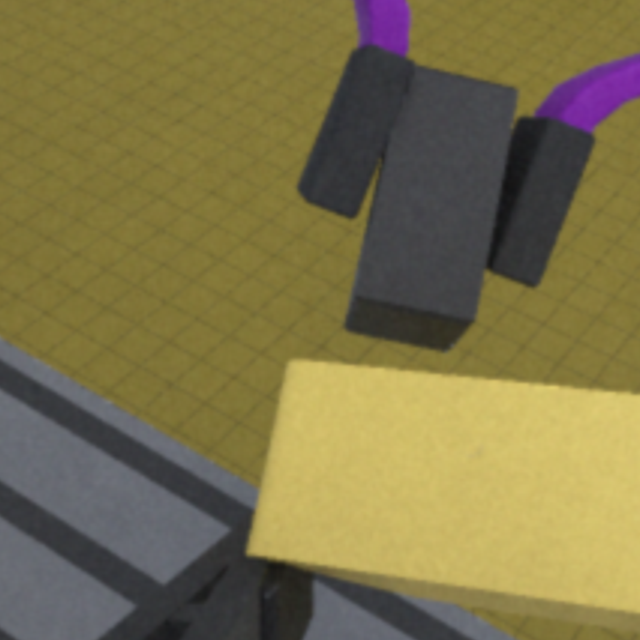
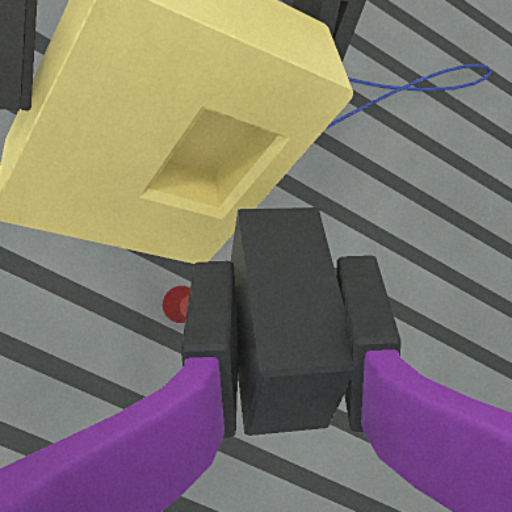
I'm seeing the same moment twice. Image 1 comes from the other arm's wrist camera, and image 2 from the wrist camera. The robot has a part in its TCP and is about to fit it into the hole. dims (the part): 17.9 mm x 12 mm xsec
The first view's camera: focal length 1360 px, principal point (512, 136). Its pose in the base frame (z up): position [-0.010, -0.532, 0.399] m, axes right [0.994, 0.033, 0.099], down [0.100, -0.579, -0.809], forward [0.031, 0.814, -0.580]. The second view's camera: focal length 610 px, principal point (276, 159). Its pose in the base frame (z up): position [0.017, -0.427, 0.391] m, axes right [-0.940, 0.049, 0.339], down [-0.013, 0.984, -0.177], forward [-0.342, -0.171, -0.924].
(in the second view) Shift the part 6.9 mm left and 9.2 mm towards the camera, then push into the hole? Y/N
No. Turn the part 25° clockwise, as seen from its tail end. Then make that move, and guide it straight in.
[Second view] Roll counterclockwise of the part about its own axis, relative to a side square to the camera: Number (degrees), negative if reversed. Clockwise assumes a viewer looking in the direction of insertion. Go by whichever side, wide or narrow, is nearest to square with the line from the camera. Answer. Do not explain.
-14
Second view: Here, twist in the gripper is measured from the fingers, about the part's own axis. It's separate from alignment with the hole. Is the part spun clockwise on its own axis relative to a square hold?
Yes
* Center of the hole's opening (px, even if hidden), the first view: (483, 423)
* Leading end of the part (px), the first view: (404, 329)
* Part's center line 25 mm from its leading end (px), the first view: (450, 108)
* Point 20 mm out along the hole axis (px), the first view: (514, 228)
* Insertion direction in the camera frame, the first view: [-0.15, 0.92, -0.35]
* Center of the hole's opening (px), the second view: (213, 168)
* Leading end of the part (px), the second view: (270, 243)
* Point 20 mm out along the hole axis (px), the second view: (227, 277)
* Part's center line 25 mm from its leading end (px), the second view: (297, 399)
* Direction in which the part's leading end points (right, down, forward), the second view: [-0.15, -0.70, 0.70]
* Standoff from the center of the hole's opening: 9.2 mm
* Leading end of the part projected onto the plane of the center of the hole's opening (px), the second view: (261, 198)
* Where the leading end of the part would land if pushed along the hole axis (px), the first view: (388, 418)
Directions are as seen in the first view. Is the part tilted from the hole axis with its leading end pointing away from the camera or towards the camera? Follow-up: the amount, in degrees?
Away, 1°
